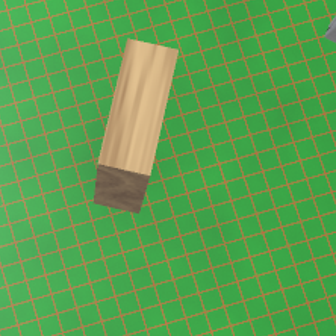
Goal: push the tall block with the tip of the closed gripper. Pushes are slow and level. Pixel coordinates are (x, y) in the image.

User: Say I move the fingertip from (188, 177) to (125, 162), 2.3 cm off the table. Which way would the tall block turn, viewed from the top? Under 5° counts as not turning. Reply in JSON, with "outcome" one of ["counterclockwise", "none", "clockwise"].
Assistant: {"outcome": "clockwise"}
